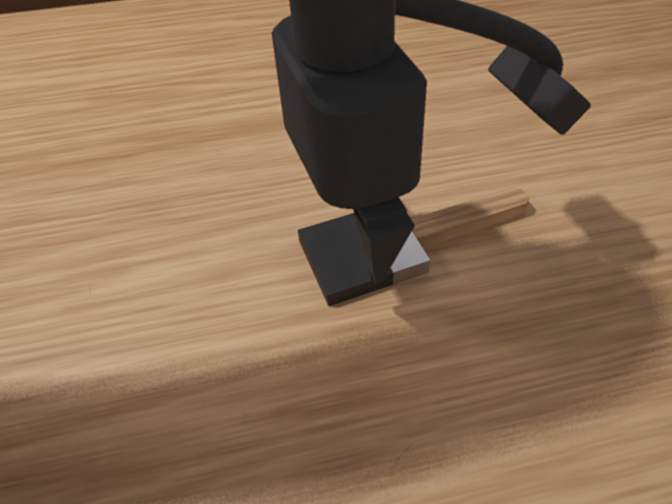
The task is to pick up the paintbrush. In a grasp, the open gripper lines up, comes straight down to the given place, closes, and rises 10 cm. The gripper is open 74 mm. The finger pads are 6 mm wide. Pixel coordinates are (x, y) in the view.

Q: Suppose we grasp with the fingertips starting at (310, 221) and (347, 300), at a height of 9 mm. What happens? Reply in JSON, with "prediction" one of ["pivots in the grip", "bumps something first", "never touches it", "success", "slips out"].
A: {"prediction": "success"}
